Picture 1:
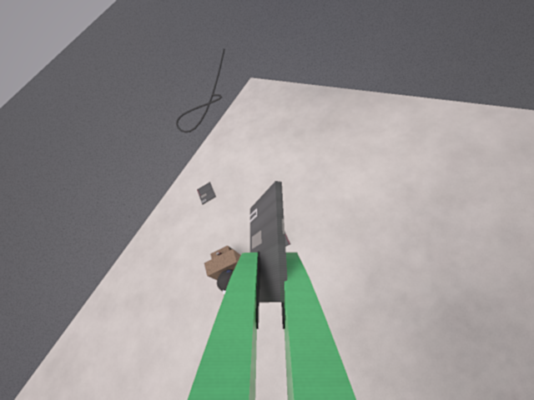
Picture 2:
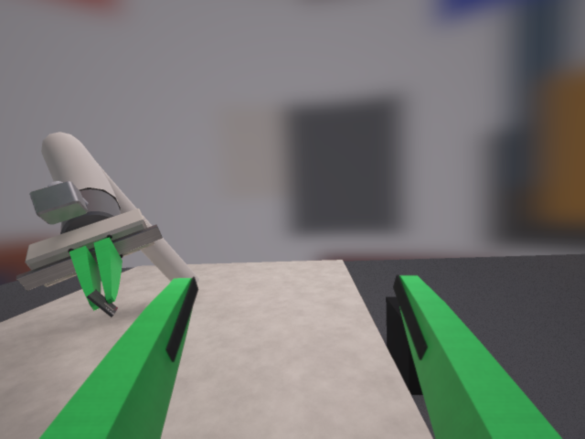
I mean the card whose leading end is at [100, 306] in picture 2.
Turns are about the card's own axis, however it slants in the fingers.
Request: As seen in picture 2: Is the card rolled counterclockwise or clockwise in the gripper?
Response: counterclockwise
